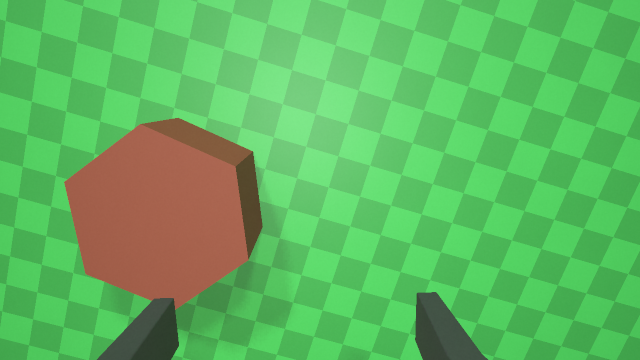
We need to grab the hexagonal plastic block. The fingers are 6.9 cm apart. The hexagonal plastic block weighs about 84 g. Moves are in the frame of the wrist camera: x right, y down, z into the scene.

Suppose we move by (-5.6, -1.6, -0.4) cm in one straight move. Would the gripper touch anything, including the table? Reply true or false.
false

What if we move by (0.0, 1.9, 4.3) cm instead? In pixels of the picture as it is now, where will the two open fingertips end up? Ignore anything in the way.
(216, 330) and (389, 326)

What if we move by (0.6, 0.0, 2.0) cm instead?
(214, 300) and (417, 296)
